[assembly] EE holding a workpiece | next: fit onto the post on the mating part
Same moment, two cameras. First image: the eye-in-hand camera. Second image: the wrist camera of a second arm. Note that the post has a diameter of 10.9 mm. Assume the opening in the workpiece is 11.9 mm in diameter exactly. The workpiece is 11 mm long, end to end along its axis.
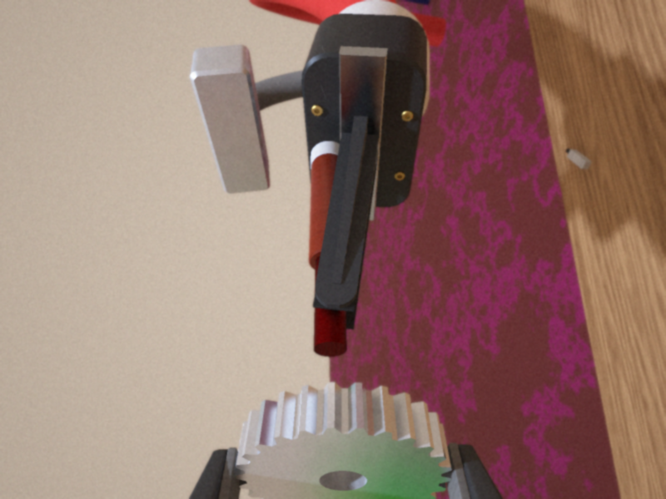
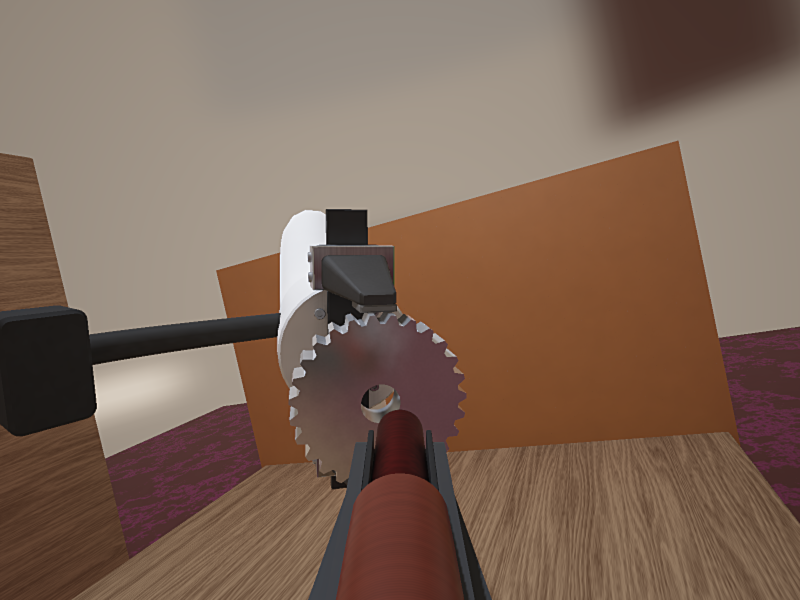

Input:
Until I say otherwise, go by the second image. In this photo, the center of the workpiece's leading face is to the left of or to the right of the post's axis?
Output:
Left

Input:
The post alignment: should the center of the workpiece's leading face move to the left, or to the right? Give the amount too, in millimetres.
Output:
Right, 5.5 mm

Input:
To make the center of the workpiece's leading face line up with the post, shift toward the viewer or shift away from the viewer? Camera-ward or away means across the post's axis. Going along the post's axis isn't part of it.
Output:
Toward
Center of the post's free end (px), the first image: (330, 349)
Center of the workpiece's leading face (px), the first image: (342, 438)
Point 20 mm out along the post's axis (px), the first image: (330, 412)
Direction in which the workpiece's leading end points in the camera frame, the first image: [0.01, -0.65, 0.76]
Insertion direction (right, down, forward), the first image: [-0.01, -0.79, 0.62]
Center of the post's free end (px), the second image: (400, 431)
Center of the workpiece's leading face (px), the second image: (380, 403)
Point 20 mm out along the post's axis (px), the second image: (400, 403)
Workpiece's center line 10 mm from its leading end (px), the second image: (376, 392)
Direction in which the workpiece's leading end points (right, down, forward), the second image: [0.19, 0.14, -0.97]
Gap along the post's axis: 29.0 mm
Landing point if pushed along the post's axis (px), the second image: (375, 445)
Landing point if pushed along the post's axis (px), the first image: (340, 341)

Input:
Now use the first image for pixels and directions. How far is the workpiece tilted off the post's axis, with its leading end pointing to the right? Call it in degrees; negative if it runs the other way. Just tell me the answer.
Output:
1
